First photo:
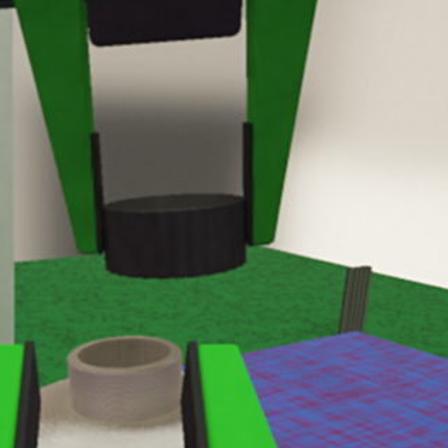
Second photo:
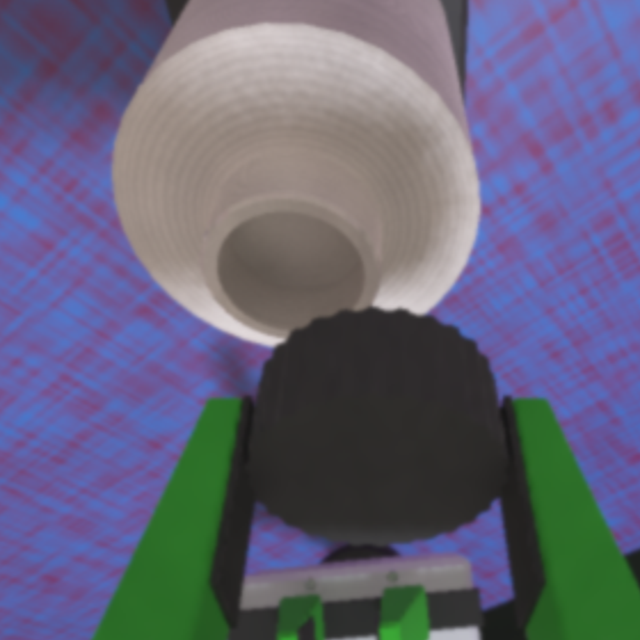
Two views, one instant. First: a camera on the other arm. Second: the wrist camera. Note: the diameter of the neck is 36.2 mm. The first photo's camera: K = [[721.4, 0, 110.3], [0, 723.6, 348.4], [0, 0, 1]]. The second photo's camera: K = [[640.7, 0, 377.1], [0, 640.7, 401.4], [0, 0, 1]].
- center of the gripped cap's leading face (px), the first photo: (175, 263)
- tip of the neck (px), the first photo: (123, 352)
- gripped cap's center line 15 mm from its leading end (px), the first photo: (173, 212)
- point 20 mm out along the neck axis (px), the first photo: (120, 290)
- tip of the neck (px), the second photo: (291, 276)
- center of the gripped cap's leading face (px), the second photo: (377, 396)
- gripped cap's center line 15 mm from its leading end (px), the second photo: (377, 466)
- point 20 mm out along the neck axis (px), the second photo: (281, 345)
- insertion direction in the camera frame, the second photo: [0.00, -0.75, 0.66]
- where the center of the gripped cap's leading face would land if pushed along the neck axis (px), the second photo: (377, 294)
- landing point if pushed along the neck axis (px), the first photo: (178, 354)

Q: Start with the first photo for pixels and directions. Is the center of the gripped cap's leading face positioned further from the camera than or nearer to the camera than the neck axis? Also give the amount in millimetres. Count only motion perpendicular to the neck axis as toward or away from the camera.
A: nearer, 5 mm

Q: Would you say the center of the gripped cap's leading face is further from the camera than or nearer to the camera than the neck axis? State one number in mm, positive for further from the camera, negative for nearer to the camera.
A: -5
